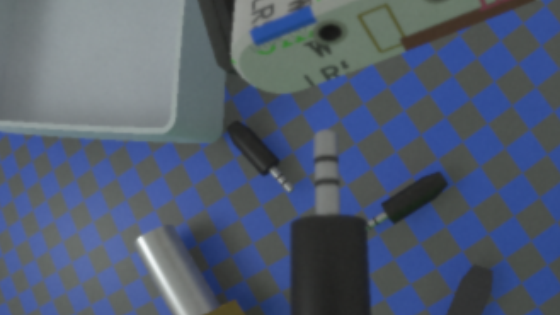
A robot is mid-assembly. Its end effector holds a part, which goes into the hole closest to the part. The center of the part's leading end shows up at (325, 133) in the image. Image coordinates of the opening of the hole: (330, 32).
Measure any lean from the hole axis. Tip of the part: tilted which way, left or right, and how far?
2° to the right
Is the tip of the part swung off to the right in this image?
Yes.
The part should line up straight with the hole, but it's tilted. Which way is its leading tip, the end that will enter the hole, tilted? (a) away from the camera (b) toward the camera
b
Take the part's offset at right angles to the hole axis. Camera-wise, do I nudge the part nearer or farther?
nearer
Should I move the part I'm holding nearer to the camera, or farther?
I should move it nearer.
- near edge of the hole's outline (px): (329, 23)
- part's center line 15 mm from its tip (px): (328, 231)
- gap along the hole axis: 19 mm
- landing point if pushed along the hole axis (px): (318, 42)
